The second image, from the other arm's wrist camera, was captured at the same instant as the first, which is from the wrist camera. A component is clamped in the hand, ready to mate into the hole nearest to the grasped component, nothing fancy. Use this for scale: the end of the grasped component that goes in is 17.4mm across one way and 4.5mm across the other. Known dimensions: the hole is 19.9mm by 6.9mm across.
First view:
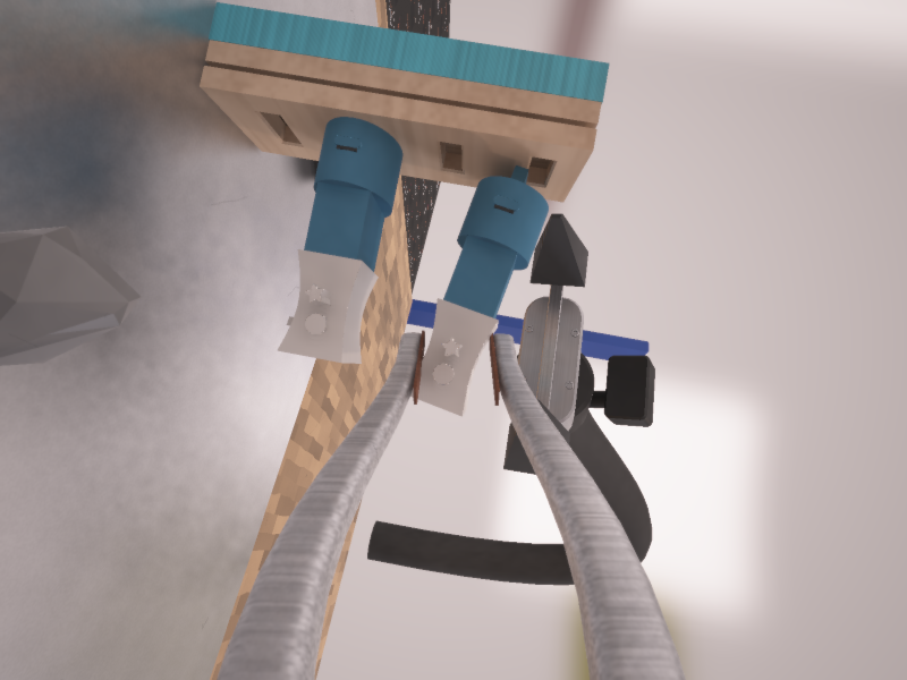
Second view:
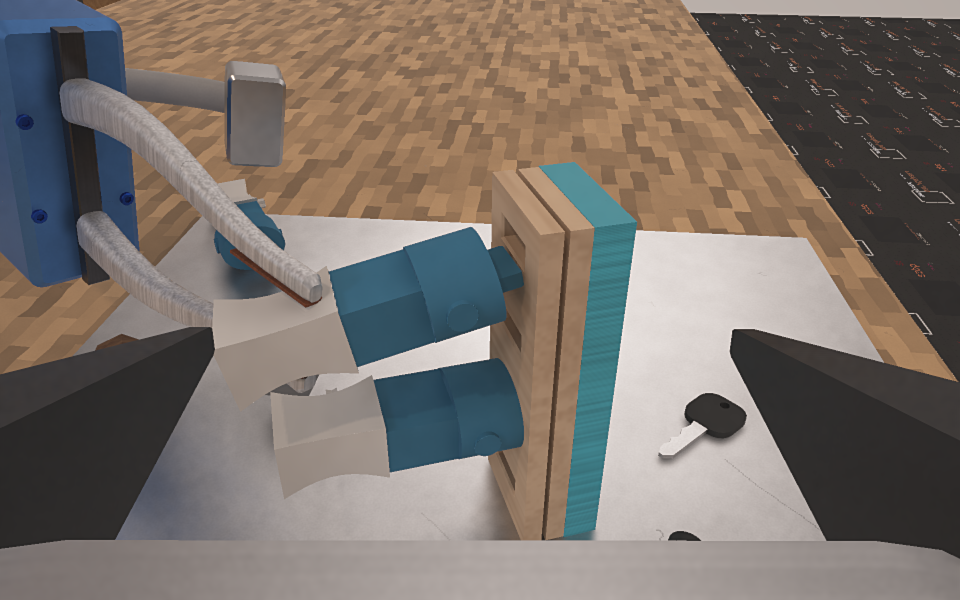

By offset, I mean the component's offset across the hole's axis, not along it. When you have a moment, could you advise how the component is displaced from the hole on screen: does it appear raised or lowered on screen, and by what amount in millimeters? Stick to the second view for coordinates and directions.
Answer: Lowered, 6.4 mm

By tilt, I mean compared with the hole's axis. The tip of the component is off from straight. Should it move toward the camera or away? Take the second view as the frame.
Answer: away

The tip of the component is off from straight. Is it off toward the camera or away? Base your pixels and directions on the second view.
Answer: toward

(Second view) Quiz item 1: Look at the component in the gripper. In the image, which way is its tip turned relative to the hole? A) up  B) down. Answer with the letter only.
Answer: A
